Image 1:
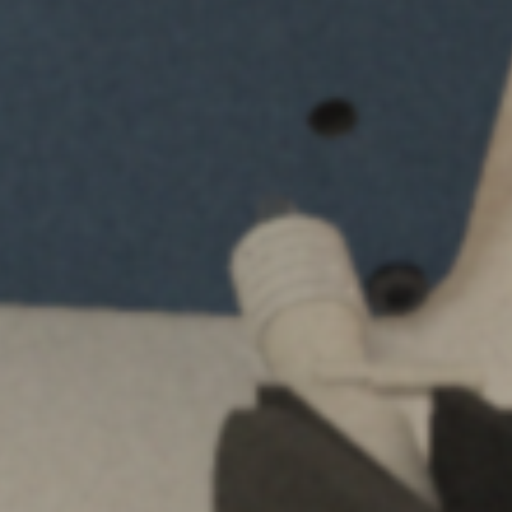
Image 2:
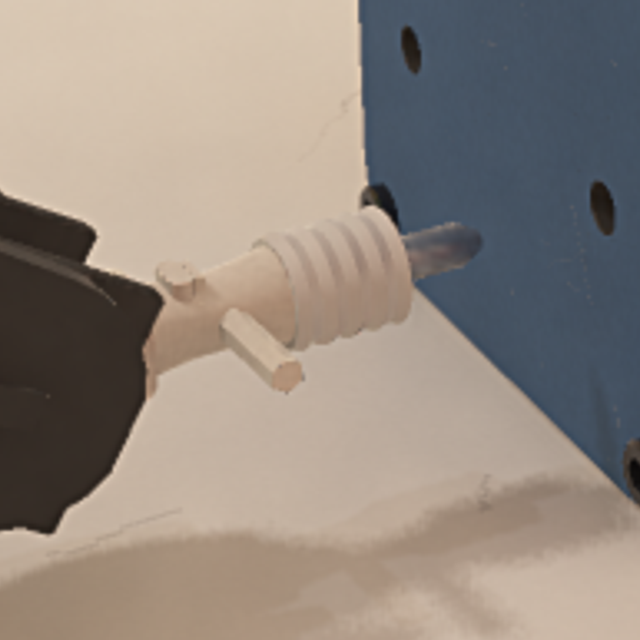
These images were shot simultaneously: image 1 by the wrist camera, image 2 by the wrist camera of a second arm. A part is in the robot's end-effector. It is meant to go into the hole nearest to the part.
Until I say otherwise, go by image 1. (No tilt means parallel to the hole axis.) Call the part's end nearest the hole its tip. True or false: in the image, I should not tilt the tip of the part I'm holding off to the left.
True
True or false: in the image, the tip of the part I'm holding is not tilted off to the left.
False
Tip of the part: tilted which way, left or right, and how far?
4.0° to the left
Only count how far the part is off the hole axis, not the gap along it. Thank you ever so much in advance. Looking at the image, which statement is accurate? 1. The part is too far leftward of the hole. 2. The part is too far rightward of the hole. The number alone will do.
1
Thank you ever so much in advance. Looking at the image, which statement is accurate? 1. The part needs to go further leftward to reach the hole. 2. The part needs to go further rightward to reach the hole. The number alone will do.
2
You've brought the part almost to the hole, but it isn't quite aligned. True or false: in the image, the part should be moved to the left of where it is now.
False
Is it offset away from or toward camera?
Away
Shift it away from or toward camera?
Toward
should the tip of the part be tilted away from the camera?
yes
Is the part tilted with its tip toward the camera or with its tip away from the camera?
It's tilted 1.7° with its tip toward the camera.
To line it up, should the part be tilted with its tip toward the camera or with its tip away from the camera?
Tilt it 1.7° with its tip away from the camera.
